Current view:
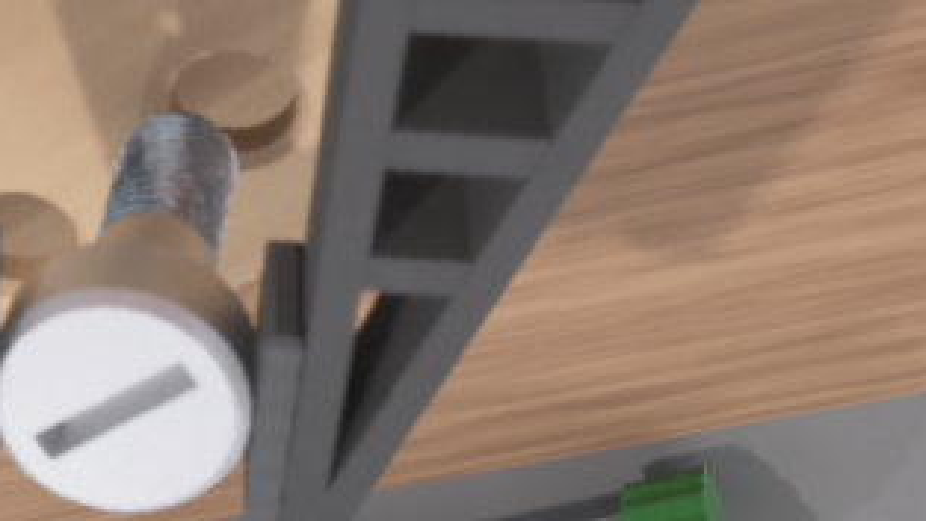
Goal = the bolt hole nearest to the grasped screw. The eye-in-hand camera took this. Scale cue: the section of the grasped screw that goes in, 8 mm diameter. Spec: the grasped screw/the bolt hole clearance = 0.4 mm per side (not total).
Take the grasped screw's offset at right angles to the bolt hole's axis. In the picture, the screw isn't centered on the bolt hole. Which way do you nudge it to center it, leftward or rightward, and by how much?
Rightward, 3.4 mm
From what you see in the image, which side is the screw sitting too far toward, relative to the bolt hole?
The left
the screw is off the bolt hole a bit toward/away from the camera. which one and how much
away, 2.3 mm
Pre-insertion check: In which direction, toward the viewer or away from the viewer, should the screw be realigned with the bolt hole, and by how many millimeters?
Toward the viewer, 2.3 mm
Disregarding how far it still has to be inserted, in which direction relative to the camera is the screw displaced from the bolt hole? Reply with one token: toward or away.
away
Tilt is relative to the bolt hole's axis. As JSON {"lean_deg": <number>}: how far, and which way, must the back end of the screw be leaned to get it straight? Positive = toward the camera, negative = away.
{"lean_deg": -13}
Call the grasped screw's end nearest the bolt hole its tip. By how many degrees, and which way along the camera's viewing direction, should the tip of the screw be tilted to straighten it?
13° toward the camera
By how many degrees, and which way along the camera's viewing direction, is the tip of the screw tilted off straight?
13° away from the camera
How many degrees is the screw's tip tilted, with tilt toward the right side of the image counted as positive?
5°
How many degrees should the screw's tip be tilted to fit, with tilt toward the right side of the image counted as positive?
-5°
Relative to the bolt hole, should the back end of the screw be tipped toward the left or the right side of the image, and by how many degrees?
Toward the right side, 5 degrees
